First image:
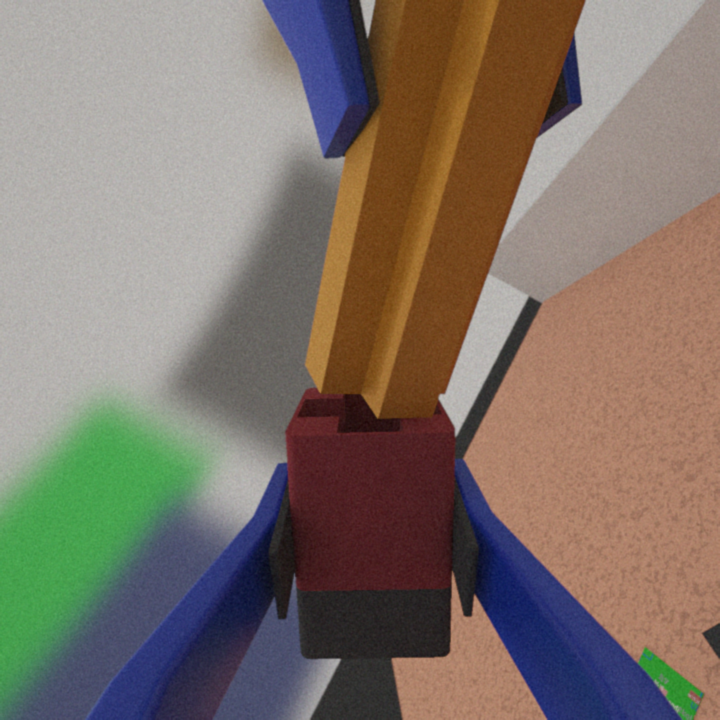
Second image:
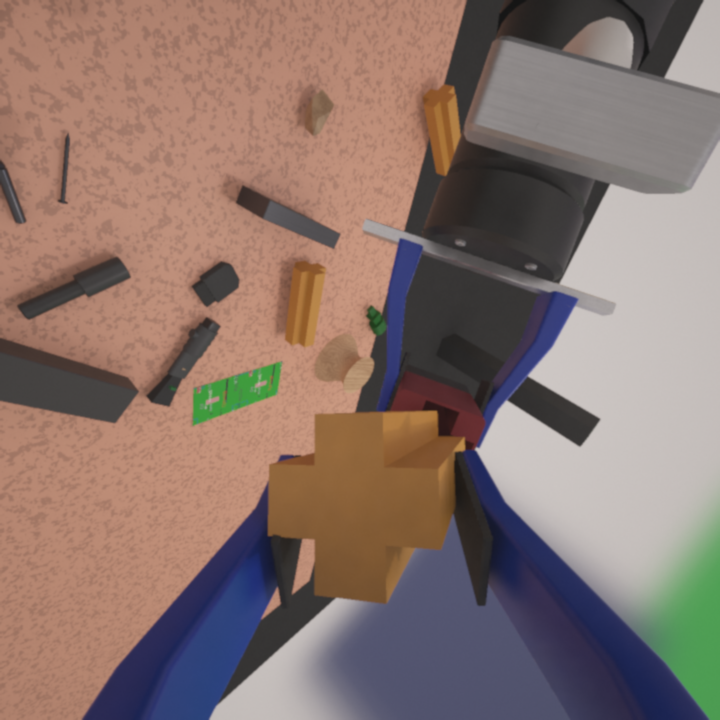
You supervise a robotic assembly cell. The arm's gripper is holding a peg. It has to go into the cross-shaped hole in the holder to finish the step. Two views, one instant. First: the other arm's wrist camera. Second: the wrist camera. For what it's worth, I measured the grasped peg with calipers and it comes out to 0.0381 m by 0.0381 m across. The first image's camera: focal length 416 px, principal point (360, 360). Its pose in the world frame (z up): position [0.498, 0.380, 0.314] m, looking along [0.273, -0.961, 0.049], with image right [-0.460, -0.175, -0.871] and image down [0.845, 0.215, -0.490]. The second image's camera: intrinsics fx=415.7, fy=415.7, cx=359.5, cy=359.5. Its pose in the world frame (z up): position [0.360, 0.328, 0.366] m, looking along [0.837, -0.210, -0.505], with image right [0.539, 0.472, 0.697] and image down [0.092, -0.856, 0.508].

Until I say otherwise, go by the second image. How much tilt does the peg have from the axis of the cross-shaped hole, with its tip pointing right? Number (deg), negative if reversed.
8
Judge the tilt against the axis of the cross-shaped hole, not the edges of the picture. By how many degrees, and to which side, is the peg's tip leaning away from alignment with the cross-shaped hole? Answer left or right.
8 degrees, right
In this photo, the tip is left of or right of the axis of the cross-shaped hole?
Left
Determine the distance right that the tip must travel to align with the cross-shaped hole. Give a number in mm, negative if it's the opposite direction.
3.3
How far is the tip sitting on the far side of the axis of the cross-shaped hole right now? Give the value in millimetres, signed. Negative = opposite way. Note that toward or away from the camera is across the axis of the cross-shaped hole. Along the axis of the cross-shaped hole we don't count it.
2.2
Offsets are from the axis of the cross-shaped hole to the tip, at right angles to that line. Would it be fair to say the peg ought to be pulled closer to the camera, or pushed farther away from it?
pulled
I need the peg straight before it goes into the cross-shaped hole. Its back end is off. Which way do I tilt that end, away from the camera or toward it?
Away from the camera.
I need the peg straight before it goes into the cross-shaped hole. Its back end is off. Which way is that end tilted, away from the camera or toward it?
Toward the camera.
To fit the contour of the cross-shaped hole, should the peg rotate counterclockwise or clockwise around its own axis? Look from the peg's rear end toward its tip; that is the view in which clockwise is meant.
Clockwise
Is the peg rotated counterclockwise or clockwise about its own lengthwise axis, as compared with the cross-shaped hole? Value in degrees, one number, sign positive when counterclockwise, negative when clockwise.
23
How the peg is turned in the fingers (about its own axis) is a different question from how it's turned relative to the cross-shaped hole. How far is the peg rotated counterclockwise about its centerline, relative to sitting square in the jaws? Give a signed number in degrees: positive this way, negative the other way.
-1
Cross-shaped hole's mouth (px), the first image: (369, 406)
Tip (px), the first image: (376, 379)
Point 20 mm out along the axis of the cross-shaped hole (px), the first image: (367, 335)
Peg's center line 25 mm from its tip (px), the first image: (398, 296)
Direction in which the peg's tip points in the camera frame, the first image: [-0.22, 0.89, 0.40]
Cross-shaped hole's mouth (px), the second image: (427, 443)
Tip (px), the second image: (420, 454)
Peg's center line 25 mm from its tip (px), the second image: (411, 461)
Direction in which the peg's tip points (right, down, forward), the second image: [0.29, 0.11, 0.95]
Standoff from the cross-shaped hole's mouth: 6.8 mm
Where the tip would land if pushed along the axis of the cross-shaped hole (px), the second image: (420, 448)
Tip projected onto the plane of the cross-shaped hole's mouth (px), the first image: (376, 402)
